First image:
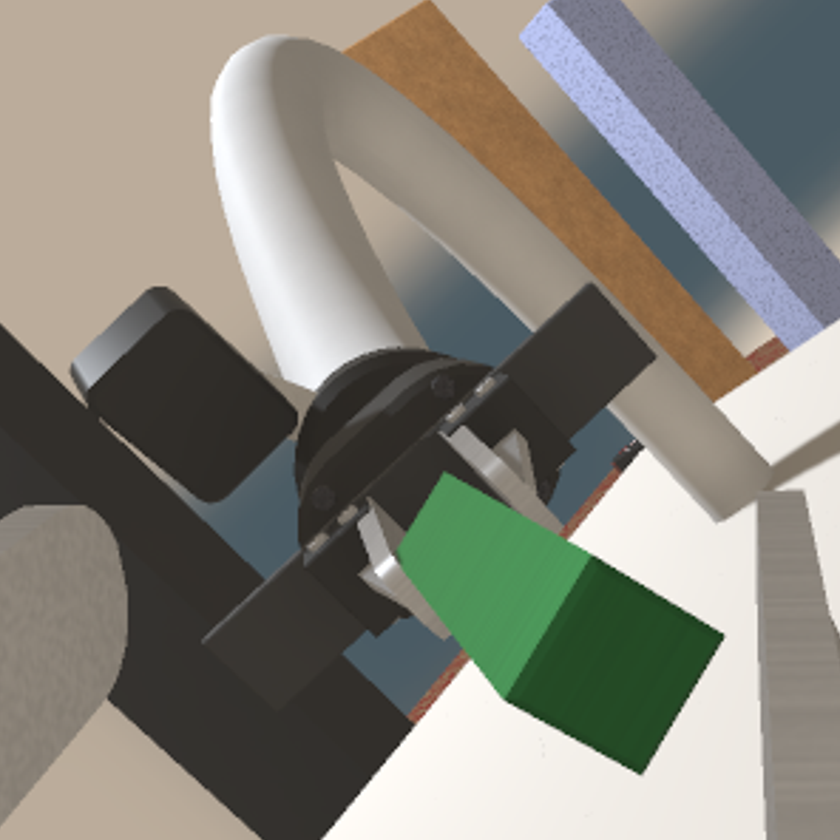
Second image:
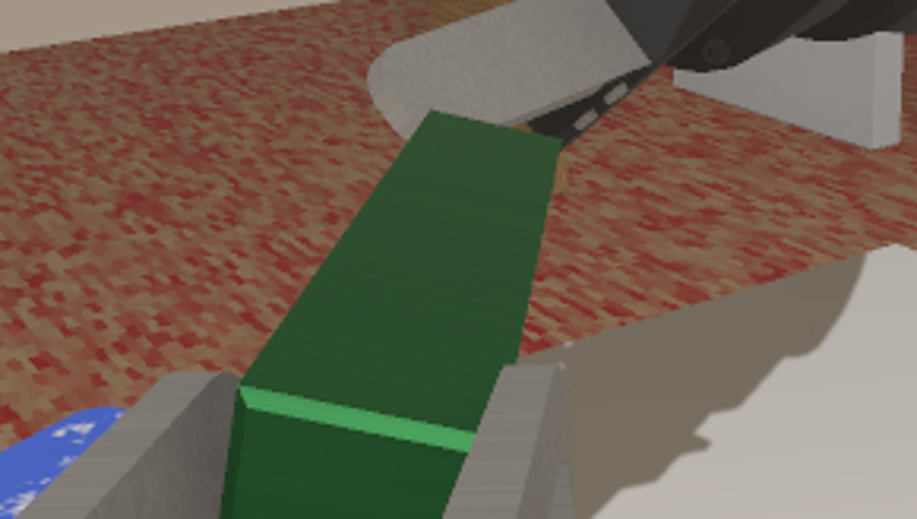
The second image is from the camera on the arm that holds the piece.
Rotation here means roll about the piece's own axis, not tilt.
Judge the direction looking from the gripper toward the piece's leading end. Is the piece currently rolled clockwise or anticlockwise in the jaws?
Clockwise

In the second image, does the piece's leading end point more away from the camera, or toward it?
Away

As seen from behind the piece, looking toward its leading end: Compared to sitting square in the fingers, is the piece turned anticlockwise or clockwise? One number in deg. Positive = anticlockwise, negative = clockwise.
-15

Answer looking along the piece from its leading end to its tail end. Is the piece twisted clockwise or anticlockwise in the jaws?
Anticlockwise
